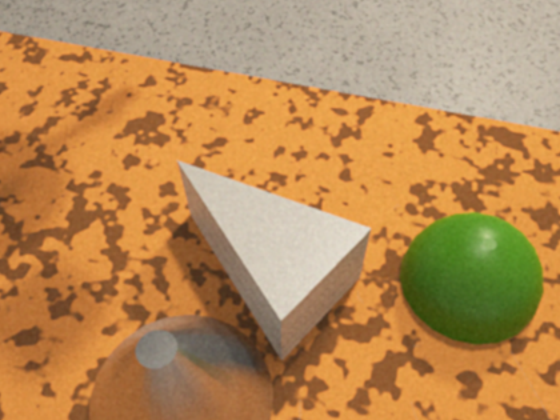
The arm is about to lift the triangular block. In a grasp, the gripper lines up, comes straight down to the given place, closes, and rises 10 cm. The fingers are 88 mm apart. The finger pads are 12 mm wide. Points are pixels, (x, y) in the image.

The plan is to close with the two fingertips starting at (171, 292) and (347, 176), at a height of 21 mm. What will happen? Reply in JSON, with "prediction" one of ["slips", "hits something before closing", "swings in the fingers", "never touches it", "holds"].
{"prediction": "holds"}
